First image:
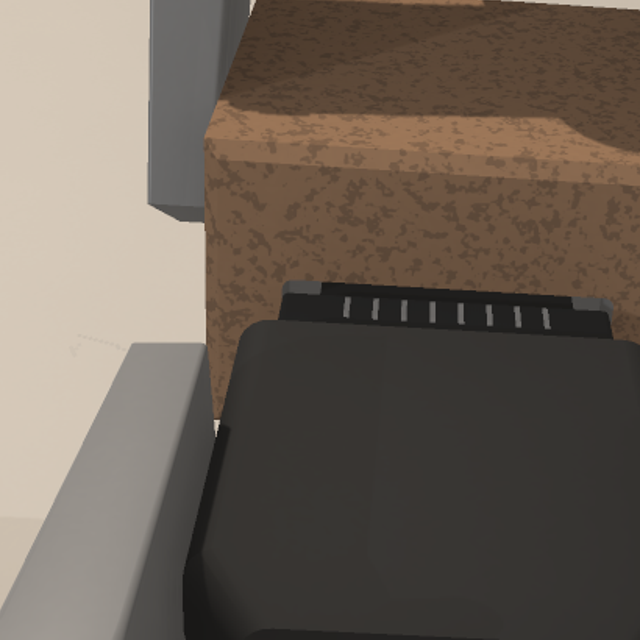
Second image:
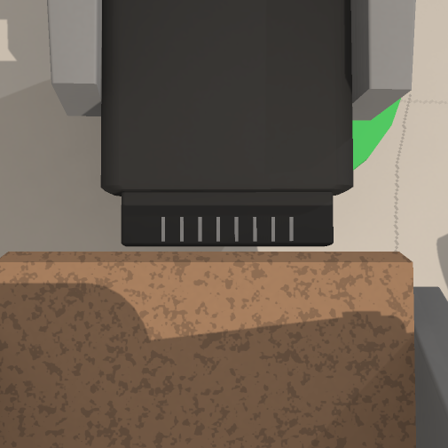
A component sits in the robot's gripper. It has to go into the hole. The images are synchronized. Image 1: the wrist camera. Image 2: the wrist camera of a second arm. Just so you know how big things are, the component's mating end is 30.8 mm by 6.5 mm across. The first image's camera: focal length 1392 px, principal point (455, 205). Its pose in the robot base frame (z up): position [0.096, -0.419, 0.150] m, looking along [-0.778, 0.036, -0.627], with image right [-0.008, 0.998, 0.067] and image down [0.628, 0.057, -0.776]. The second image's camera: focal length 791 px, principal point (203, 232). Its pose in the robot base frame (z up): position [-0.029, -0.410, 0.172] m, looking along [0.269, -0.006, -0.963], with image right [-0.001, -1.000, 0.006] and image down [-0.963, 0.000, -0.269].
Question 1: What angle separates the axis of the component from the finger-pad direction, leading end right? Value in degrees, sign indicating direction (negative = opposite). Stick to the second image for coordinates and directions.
0
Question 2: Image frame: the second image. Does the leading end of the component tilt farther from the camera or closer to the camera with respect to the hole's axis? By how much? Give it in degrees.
0°
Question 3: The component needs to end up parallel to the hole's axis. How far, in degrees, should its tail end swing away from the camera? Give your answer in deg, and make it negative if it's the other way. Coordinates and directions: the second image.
0
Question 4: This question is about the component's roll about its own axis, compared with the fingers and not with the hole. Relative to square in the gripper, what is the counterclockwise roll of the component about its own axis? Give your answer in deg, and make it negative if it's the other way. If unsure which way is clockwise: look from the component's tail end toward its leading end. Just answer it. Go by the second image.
-4
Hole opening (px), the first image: (446, 322)
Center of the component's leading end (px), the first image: (444, 330)
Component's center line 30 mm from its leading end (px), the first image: (444, 540)
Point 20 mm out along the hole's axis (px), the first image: (446, 449)
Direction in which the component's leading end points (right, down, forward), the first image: [-0.01, -0.45, 0.89]
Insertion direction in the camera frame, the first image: [-0.01, -0.45, 0.89]
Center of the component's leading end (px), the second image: (226, 245)
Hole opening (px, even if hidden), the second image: (225, 255)
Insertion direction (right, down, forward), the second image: [0.00, 1.00, -0.06]
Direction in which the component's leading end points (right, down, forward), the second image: [0.00, 1.00, -0.06]
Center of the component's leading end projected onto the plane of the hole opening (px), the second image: (226, 255)
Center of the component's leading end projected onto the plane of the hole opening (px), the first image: (444, 321)
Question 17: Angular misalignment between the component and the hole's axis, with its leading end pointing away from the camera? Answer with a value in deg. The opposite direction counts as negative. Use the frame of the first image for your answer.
0
